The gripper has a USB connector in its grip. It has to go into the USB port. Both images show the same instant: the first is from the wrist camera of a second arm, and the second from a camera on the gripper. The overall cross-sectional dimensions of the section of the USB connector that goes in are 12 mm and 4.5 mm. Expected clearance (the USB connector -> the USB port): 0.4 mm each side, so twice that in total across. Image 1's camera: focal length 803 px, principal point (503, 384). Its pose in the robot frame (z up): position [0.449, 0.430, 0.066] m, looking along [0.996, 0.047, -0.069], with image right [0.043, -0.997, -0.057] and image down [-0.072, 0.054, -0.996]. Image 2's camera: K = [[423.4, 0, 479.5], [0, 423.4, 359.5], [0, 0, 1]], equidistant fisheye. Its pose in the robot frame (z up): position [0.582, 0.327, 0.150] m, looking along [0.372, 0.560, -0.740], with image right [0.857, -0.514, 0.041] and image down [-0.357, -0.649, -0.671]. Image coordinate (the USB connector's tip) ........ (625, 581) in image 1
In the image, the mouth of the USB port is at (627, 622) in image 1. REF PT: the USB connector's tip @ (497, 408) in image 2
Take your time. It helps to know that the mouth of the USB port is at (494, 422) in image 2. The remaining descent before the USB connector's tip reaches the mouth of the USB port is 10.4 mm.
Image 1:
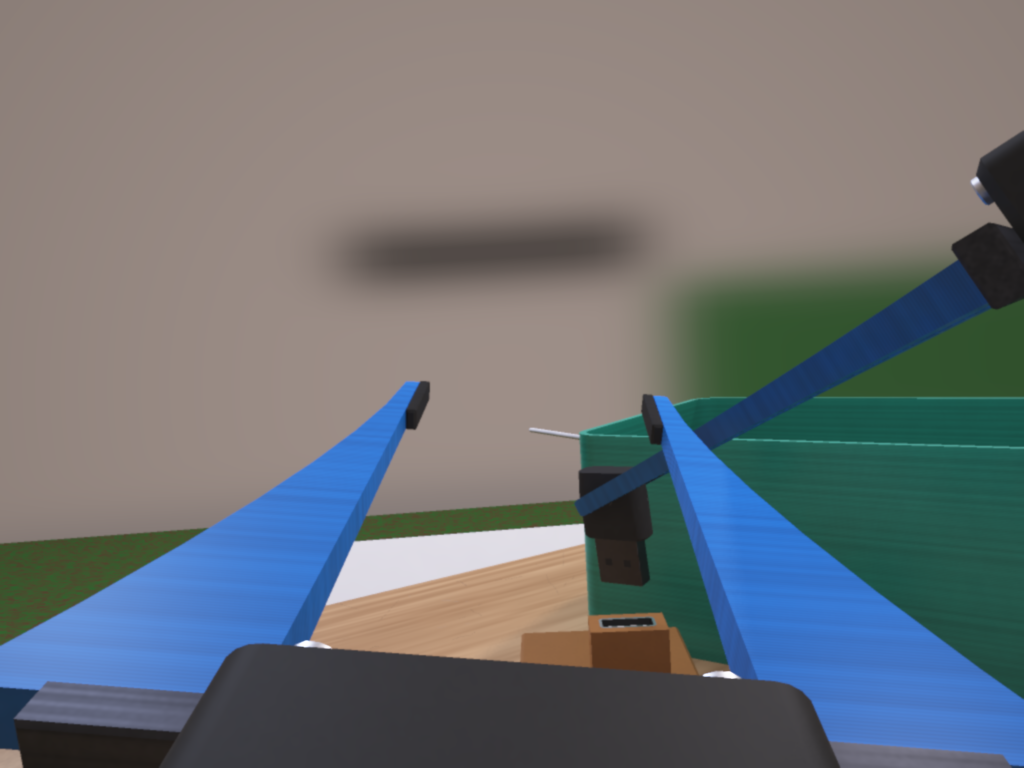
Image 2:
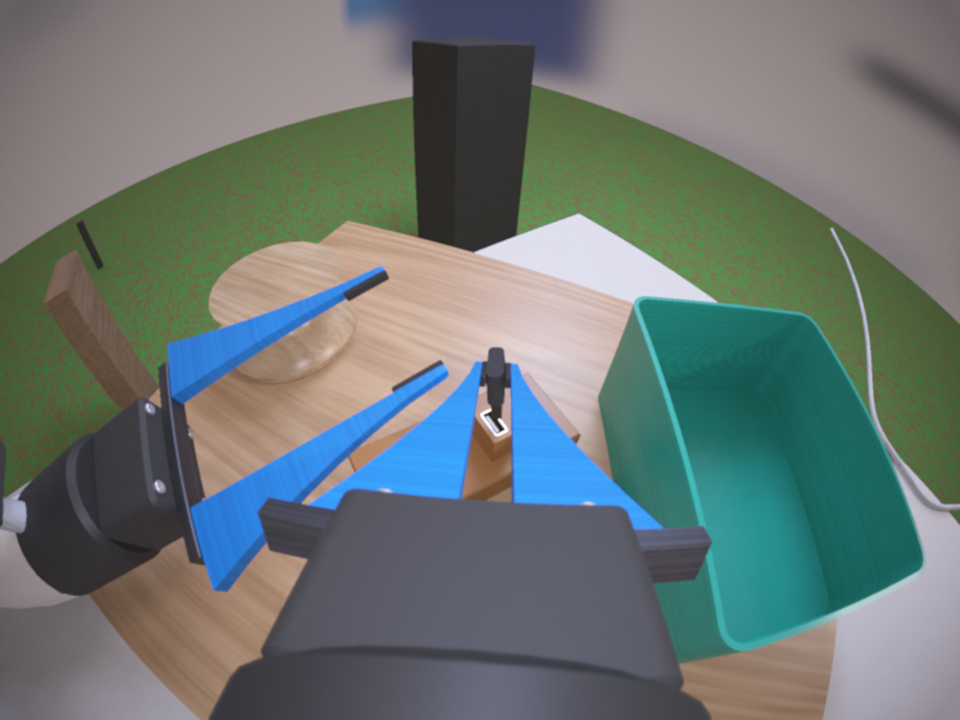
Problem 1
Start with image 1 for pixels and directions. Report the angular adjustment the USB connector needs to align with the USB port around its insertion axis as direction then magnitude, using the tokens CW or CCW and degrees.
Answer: CCW 35
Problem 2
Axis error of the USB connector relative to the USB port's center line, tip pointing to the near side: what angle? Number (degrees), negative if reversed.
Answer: -3
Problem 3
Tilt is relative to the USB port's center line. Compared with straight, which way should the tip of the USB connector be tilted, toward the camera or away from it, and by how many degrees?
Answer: Toward the camera, 3°
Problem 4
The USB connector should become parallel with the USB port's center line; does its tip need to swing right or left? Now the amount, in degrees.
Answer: Left, 5 degrees
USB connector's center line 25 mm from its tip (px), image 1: (611, 485)
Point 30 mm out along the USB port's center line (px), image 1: (621, 505)
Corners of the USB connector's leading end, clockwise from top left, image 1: (600, 582), (609, 575), (650, 580), (642, 587)
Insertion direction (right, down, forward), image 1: [0.06, 1.00, 0.07]
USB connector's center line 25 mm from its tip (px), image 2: (495, 368)
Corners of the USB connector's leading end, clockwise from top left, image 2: (492, 398), (502, 398), (501, 419), (491, 419)
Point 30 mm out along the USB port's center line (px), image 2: (499, 380)
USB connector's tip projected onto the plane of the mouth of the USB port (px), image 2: (495, 421)
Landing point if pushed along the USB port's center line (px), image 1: (627, 621)
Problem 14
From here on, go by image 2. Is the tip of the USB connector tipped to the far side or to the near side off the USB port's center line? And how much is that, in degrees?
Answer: Near side, 3 degrees
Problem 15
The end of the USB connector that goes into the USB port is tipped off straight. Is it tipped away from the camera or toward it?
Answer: toward
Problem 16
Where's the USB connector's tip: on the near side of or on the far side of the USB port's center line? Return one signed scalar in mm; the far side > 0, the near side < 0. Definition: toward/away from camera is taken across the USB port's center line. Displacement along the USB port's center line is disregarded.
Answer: 0
